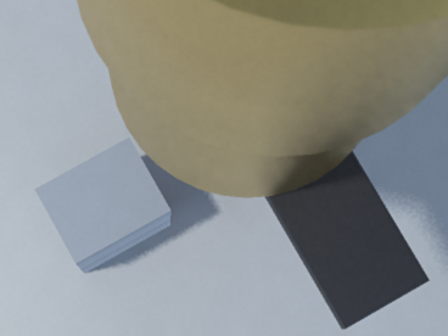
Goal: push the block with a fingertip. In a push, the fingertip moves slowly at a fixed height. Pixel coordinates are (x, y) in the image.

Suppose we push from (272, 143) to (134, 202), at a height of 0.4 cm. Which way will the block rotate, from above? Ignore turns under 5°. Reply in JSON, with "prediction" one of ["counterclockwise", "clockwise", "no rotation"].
{"prediction": "no rotation"}

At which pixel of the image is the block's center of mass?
(105, 208)

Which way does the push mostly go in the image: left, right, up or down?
left
